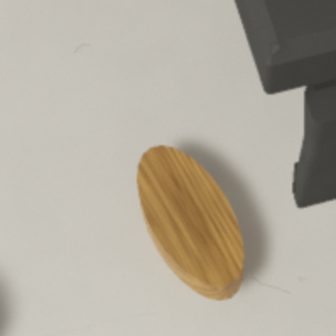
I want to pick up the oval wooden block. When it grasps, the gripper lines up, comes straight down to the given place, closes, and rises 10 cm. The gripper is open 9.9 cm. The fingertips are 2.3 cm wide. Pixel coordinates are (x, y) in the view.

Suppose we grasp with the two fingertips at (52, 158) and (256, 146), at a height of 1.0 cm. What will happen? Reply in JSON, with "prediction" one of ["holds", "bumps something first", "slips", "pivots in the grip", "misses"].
{"prediction": "slips"}
